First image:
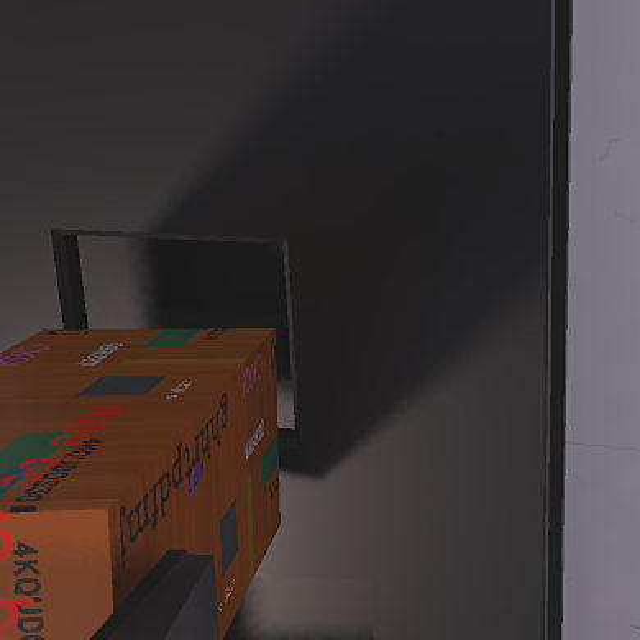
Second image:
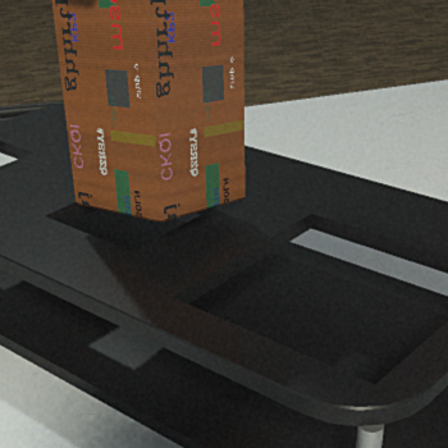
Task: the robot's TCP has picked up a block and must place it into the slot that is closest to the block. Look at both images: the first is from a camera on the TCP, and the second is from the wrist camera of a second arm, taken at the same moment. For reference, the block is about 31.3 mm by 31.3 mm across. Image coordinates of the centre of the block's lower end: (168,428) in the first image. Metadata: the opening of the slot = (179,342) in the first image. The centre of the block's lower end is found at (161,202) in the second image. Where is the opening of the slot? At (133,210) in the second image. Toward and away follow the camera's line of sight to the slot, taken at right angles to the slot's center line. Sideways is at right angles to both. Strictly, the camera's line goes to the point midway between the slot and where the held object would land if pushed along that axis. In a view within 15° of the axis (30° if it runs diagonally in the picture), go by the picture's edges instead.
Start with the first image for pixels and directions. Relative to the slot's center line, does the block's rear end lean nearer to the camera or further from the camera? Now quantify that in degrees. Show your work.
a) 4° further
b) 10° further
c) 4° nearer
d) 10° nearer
If it were straight, the block would be seen about 36° from end-on
It's seen about 26° from end-on
Its rear end leans 36 - 26 = 10° nearer to the camera, so its tip points further from the camera
So: d

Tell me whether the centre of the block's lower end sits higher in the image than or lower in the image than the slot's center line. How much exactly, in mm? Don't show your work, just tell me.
Lower, 8.7 mm

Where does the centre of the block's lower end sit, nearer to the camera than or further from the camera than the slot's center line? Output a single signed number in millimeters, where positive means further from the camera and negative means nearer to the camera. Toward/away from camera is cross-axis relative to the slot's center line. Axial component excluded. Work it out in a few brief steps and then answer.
The first image: tip at (168,428), slot at (179,342)
The second image: tip at (161,202), slot at (133,210)
Let g be the gap along the axis, d the offset away from the first image's camera, and s the offset downward in the first image
s ≈ 8.7 mm
In the first image it looks 9.4 mm out along the axis: 0.55 g + 0.84 d - 0.04 s = 9.4
In the second image it looks 1.4 mm out along the axis: 0.91 g - 0.4 d - 0.05 s = 1.4
Solving: g = 5.5 mm, d = 8.0 mm
So: 8.0
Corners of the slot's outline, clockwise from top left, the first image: (59,236), (280,245), (293,441), (84,434)
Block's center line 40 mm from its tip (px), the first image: (47,553)
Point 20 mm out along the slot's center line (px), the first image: (107,397)
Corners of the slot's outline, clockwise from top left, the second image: (50,215), (134,177), (215,204), (131,248)
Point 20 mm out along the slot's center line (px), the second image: (123,136)
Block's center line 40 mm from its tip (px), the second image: (150,28)
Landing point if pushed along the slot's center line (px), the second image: (163,221)
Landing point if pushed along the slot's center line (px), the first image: (185,413)

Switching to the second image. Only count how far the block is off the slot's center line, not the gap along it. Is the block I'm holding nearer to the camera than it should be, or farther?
It's nearer than it should be.

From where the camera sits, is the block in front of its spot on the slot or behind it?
in front
